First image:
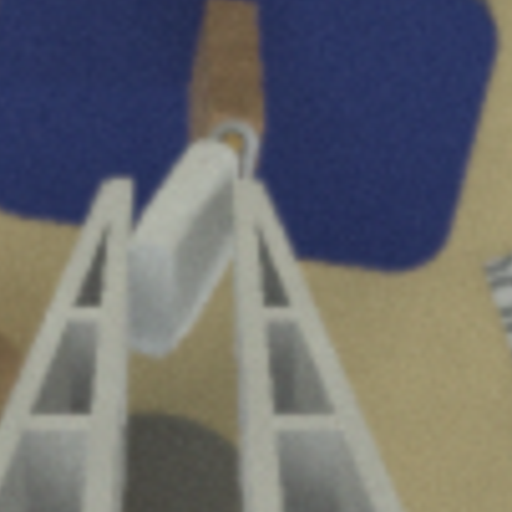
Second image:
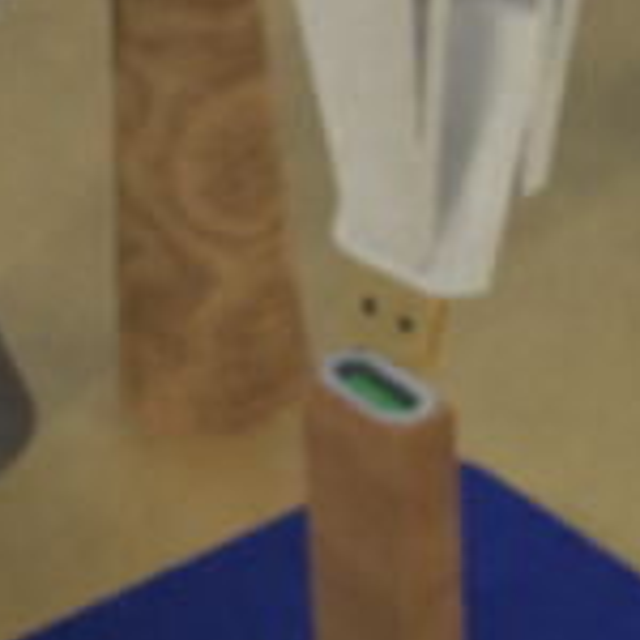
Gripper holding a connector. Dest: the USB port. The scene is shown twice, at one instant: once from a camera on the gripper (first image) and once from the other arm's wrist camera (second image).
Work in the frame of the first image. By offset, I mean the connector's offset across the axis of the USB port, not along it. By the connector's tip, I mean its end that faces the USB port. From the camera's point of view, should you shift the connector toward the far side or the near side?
The far side
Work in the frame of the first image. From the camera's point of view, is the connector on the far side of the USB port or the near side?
The near side
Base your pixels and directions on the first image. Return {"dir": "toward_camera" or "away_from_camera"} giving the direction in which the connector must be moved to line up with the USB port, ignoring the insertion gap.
{"dir": "away_from_camera"}
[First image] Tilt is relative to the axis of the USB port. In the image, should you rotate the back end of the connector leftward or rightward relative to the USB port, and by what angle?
Rightward, 17°
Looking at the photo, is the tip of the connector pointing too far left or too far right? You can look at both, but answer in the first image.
It's pointing too far right.
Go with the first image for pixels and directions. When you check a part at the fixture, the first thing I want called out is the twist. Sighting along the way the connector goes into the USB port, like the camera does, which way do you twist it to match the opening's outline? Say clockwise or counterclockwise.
clockwise
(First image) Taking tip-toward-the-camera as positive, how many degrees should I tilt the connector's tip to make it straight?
4 degrees
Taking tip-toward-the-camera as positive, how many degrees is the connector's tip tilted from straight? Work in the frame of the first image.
-4 degrees
